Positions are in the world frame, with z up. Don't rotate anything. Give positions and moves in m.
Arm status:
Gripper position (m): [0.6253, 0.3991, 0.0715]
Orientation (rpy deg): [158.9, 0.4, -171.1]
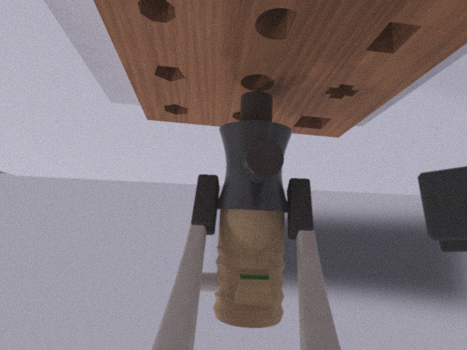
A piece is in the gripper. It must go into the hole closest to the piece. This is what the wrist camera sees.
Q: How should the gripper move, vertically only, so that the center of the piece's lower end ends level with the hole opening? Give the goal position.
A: [0.6253, 0.3991, 0.0676]

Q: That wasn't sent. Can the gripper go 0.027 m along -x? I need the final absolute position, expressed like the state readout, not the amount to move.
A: [0.5983, 0.3991, 0.0715]
